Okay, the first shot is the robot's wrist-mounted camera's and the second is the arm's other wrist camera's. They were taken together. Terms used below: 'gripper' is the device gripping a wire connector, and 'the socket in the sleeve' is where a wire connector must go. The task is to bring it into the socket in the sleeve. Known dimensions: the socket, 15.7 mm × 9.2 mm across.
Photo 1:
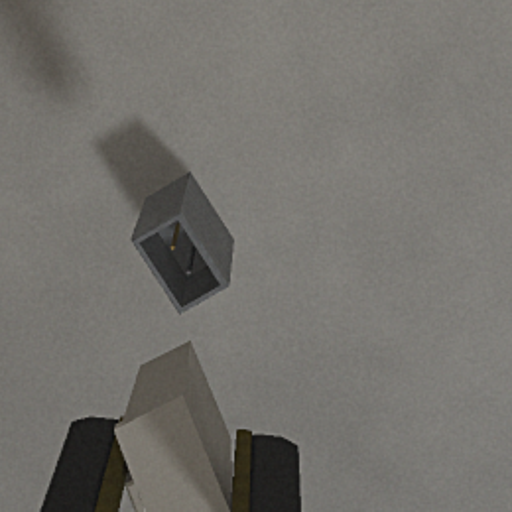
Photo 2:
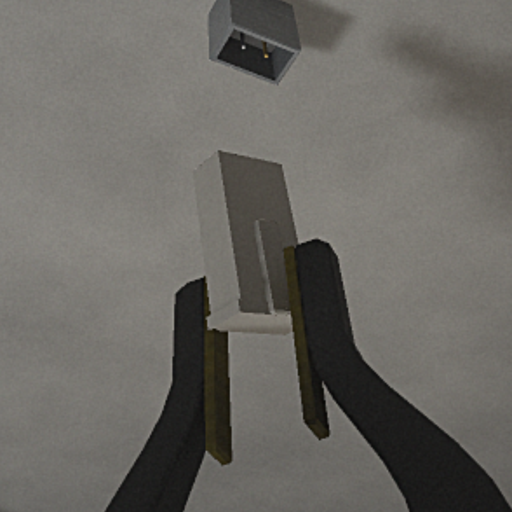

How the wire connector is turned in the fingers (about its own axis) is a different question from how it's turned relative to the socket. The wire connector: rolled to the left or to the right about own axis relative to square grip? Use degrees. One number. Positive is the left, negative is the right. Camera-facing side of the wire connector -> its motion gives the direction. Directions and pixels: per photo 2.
30
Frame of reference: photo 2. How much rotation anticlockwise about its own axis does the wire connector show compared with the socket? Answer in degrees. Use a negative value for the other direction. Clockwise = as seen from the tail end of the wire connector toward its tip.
-7
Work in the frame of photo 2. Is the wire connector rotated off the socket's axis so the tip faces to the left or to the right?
Left
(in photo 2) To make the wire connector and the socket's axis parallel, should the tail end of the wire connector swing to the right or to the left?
Left
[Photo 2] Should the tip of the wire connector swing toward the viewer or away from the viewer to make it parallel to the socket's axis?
Away
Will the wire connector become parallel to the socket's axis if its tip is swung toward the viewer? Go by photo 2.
No
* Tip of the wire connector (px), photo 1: [185, 400]
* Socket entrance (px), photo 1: [179, 264]
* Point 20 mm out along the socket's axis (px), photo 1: [166, 322]
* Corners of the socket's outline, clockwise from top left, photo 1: [138, 242], [178, 219], [220, 285], [181, 307]
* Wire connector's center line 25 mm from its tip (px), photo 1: [177, 468]
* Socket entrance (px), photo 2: [255, 55]
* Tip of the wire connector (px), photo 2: [237, 166]
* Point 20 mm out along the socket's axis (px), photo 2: [261, 112]
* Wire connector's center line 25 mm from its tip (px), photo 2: [260, 300]
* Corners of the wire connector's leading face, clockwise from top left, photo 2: [192, 170], [217, 149], [281, 163], [255, 182]
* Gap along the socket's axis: 35.6 mm
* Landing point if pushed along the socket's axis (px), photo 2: [230, 56]
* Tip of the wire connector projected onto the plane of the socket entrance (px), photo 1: [204, 279]
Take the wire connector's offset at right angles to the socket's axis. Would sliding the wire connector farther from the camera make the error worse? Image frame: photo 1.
Yes
